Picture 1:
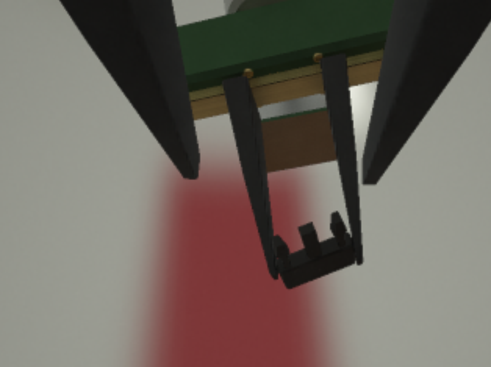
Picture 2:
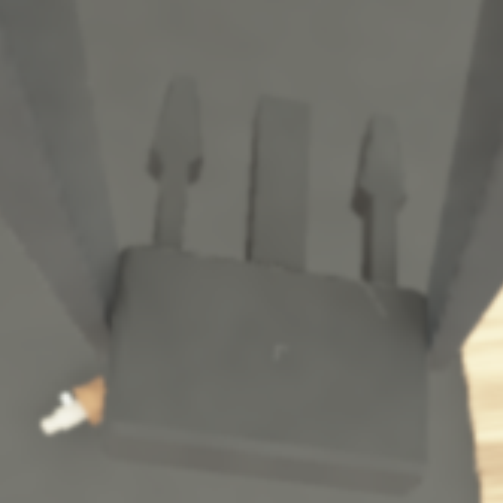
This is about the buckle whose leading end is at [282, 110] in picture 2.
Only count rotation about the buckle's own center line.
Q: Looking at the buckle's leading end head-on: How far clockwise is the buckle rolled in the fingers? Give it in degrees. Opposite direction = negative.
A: -12.3

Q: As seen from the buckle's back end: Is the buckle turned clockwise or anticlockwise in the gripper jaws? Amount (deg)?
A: 12.3° clockwise

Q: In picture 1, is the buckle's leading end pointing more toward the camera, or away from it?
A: Toward
